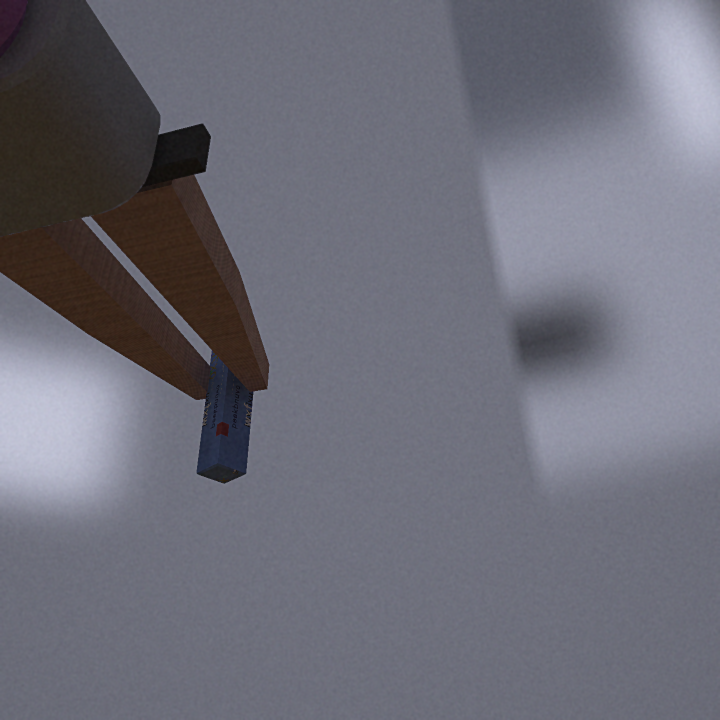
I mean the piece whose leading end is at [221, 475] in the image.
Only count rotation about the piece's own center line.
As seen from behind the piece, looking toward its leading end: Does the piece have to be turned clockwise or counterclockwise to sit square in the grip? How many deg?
Counterclockwise, 27 deg
